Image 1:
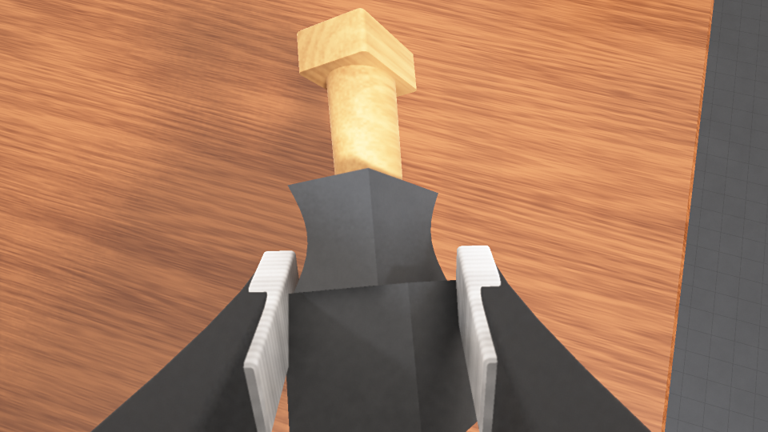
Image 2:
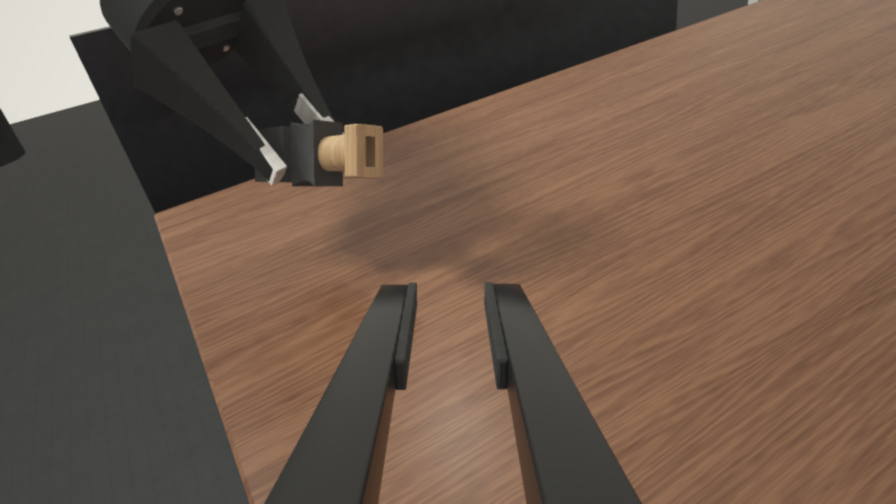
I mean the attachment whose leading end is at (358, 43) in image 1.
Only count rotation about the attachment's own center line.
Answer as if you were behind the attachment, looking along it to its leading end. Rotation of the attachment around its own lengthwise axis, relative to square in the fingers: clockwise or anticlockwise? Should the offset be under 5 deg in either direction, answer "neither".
anticlockwise
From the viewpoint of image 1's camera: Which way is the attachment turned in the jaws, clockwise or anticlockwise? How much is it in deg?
anticlockwise, 26 deg
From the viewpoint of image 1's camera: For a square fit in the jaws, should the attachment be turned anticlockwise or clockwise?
clockwise
